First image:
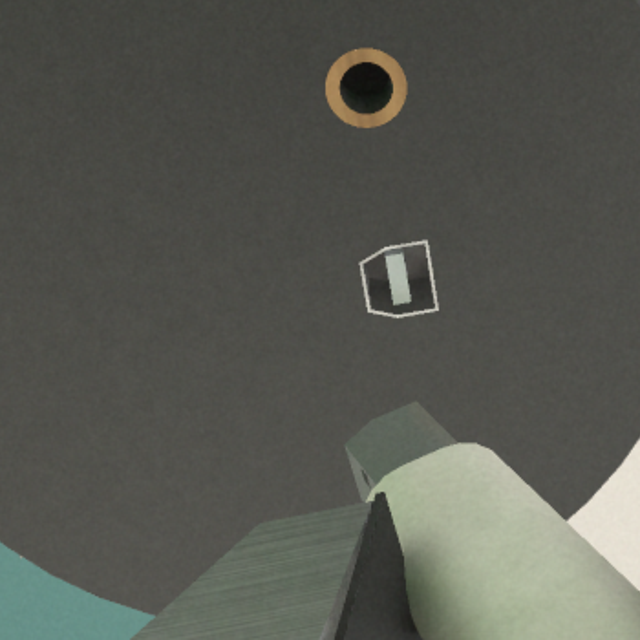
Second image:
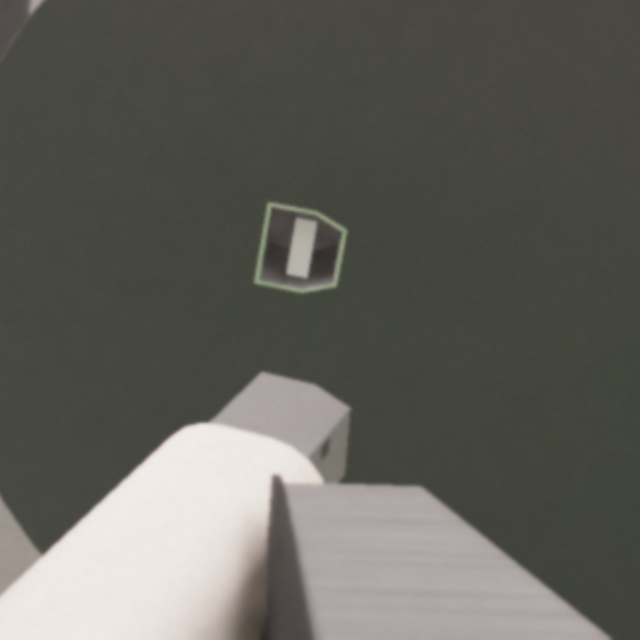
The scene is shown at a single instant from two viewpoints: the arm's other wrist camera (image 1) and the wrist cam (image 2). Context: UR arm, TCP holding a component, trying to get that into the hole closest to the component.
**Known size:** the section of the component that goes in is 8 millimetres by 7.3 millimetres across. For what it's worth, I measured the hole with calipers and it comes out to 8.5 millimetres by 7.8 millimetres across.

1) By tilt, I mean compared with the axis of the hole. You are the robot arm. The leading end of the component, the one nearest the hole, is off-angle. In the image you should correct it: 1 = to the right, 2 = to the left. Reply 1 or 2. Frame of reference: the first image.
1
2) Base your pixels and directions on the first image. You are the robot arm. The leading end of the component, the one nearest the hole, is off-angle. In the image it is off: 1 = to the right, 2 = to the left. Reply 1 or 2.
2
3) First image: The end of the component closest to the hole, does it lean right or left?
It leans left.
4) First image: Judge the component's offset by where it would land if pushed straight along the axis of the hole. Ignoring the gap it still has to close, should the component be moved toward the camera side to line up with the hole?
Yes
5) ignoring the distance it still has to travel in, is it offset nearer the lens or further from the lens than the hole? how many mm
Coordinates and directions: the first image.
further from the lens, 1 mm
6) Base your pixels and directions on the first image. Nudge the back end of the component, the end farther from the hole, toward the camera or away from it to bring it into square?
Away from it
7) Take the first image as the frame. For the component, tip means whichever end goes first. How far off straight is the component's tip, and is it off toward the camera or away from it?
2.3°, away from the camera
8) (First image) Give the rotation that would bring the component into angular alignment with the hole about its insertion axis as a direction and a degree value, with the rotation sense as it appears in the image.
clockwise 5.9 deg
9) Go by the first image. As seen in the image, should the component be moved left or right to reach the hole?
Right
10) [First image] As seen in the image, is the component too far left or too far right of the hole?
Too far left
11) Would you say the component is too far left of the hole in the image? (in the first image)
Yes
